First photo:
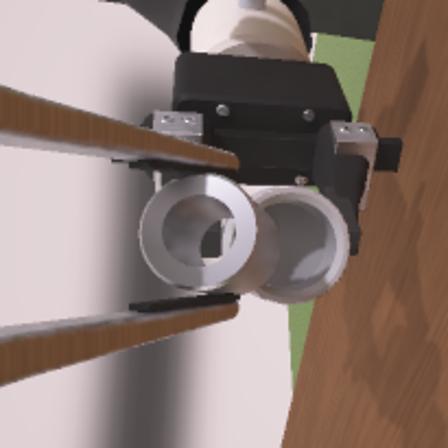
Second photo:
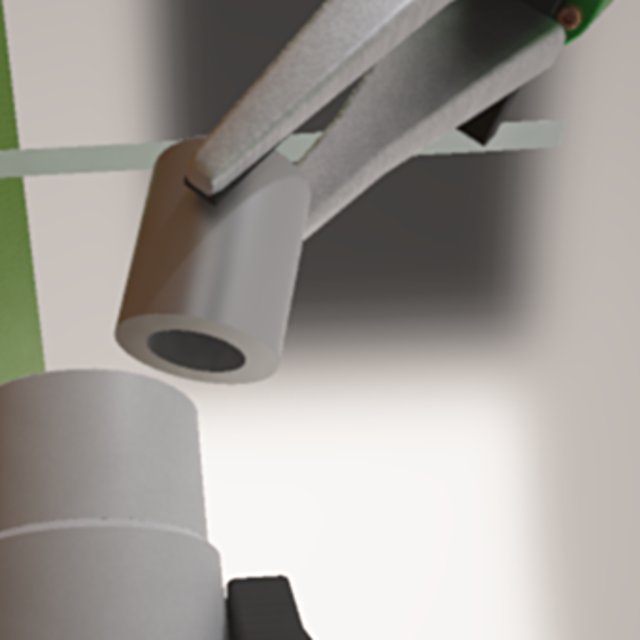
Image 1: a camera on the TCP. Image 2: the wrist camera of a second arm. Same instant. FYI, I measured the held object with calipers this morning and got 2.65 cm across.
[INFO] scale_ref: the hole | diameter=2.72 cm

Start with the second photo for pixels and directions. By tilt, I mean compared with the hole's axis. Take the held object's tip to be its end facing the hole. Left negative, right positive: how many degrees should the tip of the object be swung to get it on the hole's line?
16°
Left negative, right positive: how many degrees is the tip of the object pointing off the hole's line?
-16°
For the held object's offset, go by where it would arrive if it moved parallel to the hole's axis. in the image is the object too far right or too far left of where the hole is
too far right
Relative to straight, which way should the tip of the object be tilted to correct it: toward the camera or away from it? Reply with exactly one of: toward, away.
toward
